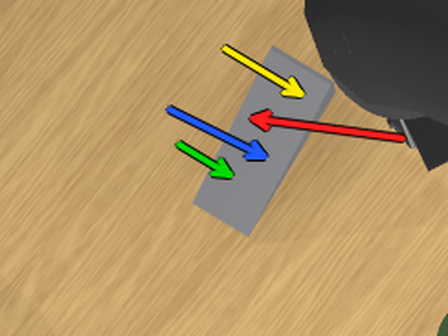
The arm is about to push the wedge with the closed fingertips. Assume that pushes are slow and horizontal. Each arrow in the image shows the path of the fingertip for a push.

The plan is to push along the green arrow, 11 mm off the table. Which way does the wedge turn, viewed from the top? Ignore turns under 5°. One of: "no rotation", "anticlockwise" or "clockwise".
anticlockwise
